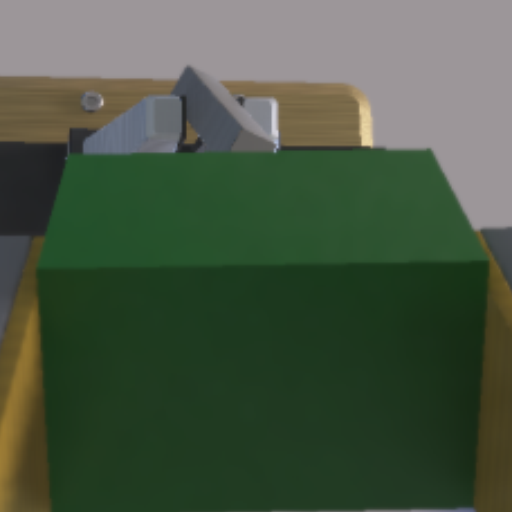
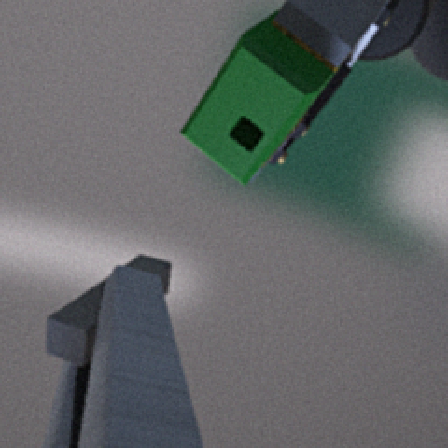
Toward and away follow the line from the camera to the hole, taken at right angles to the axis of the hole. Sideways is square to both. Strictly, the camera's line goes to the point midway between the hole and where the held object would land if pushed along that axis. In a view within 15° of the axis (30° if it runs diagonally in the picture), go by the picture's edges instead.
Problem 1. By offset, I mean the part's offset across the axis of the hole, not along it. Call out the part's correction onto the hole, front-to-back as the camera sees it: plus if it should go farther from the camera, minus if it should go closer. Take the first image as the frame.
-7.4 mm
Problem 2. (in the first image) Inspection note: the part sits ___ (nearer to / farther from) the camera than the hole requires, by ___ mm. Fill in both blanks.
Farther from, 7.4 mm
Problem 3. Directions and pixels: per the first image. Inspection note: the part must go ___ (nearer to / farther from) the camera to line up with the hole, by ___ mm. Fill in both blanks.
Nearer to, 7.4 mm
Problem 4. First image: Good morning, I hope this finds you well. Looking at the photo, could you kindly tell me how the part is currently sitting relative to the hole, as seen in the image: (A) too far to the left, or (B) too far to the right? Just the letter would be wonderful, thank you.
A
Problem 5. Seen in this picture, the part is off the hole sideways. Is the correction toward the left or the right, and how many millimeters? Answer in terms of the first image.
Toward the right, 1.7 mm
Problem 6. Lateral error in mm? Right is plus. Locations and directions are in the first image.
-1.7 mm
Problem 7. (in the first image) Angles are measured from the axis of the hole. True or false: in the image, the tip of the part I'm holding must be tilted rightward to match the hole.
False
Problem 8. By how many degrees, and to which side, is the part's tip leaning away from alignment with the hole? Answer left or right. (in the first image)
16 degrees, right
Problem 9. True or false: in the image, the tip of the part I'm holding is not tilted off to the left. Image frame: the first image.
True
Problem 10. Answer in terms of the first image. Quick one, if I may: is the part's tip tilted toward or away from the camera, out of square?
Away
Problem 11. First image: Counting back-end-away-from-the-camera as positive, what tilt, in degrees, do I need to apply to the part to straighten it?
5 degrees
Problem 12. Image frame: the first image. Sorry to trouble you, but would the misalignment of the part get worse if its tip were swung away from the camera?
Yes
